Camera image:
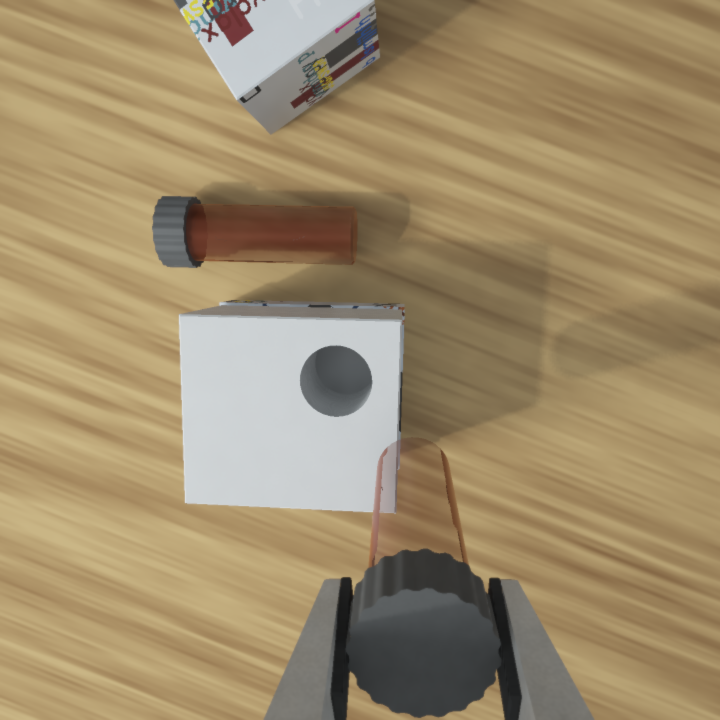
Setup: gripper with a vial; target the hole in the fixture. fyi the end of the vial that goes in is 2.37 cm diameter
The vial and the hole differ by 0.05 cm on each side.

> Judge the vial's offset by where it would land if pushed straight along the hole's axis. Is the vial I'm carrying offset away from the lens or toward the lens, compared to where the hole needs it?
It's offset away from the lens.
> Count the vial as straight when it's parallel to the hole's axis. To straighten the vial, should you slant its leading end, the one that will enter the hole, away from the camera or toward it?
away
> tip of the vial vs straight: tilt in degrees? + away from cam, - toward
-5°
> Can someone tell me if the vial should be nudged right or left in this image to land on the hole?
It should be nudged left.
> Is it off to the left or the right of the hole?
right
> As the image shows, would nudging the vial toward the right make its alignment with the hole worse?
Yes
